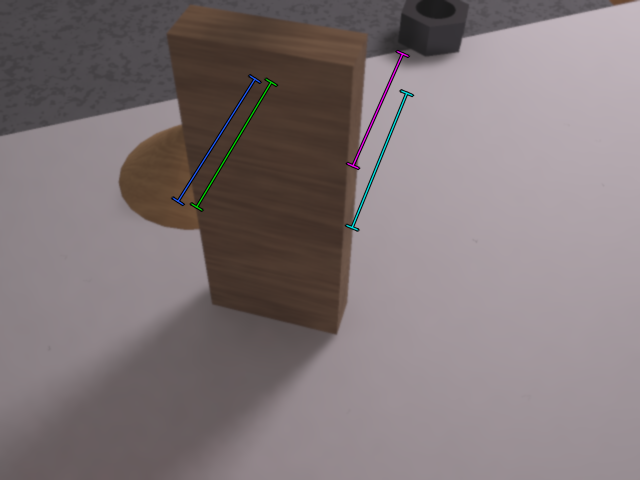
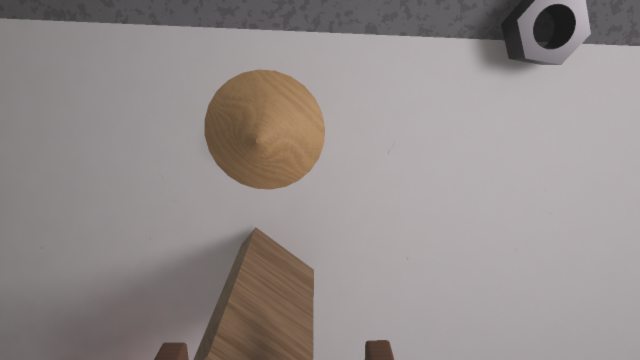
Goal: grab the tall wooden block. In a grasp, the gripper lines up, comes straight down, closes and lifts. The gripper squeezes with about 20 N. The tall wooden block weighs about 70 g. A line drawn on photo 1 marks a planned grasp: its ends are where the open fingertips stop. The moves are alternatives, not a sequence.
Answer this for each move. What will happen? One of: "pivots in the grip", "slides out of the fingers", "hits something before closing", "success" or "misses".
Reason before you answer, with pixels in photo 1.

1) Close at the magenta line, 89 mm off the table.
Open fingertips: (352, 165) and (402, 53)
Way in: a finger hits the tall wooden block at (342, 59).
Answer: hits something before closing

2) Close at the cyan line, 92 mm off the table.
Open fingertips: (352, 227) and (406, 93)
Way in: clear.
Between the pads: nothing. They close 4 mm to the side of it.
Answer: misses
